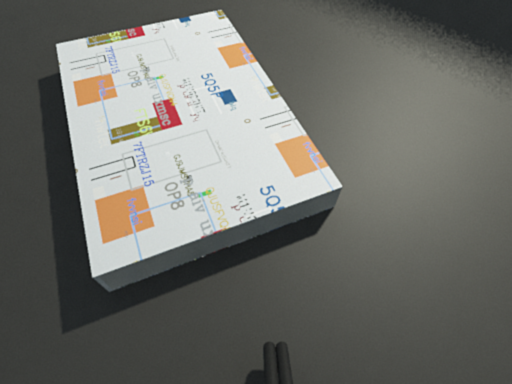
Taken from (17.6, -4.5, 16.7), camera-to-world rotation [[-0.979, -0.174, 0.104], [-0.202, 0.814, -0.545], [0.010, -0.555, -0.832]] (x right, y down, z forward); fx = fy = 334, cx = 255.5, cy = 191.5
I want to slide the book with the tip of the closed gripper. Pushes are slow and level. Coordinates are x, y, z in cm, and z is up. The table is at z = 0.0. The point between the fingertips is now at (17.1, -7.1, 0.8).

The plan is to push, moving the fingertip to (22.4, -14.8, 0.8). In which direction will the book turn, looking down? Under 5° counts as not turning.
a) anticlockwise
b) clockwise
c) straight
c
